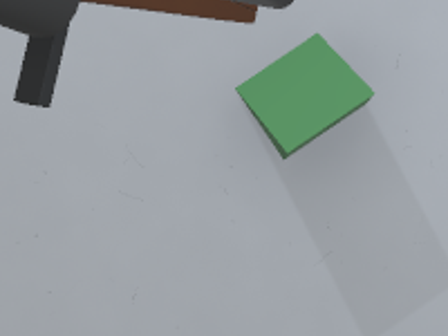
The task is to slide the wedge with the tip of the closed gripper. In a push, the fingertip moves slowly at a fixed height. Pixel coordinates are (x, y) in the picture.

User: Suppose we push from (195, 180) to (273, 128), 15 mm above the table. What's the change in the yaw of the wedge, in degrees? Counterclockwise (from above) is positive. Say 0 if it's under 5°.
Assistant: 0

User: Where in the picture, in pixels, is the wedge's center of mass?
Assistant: (309, 103)

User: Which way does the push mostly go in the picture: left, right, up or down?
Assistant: right
